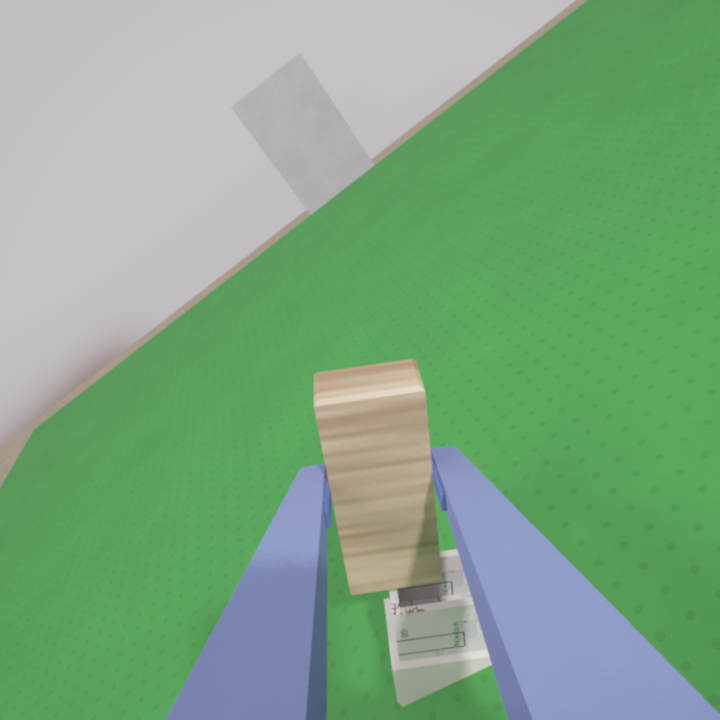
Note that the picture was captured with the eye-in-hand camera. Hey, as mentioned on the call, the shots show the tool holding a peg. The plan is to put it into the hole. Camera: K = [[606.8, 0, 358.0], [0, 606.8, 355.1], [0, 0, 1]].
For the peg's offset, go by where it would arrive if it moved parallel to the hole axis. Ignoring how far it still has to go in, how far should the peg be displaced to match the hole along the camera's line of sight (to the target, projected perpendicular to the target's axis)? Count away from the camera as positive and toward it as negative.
+1.1 mm

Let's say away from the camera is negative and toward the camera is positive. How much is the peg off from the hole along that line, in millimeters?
+1.1 mm

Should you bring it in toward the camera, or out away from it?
Out away from it

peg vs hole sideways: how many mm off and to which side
14.4 mm, left

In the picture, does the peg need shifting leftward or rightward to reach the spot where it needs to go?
It needs shifting rightward.

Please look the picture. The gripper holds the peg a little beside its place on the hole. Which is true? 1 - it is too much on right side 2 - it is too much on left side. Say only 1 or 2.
2
